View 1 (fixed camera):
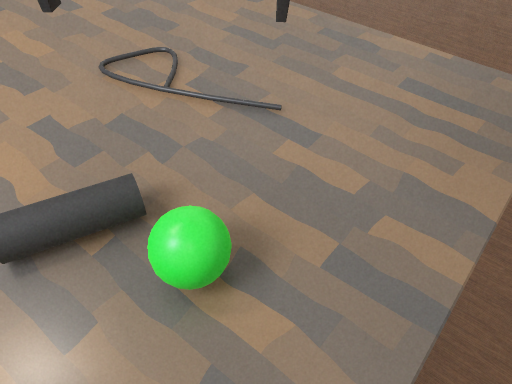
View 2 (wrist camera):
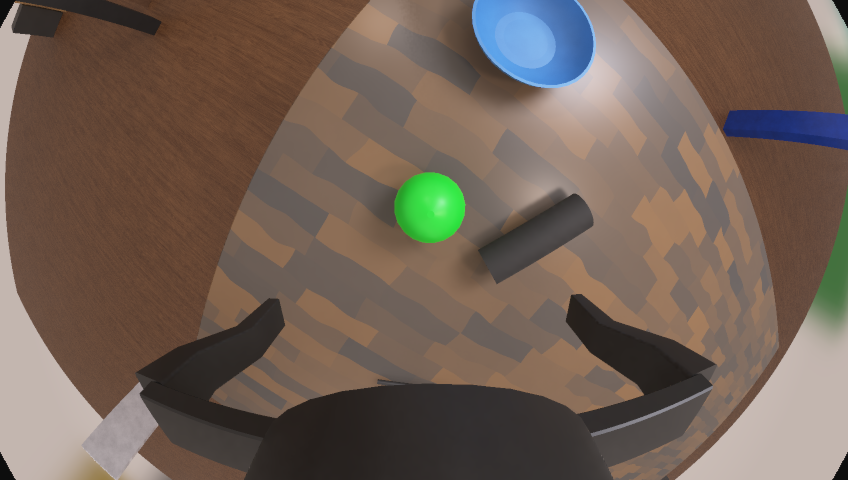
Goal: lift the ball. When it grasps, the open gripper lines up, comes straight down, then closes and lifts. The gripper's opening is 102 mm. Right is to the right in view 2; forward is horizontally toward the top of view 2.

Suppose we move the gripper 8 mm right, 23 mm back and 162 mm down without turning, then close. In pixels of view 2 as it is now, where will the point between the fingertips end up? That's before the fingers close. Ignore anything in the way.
[432, 242]

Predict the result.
It slips out as the fingers close.
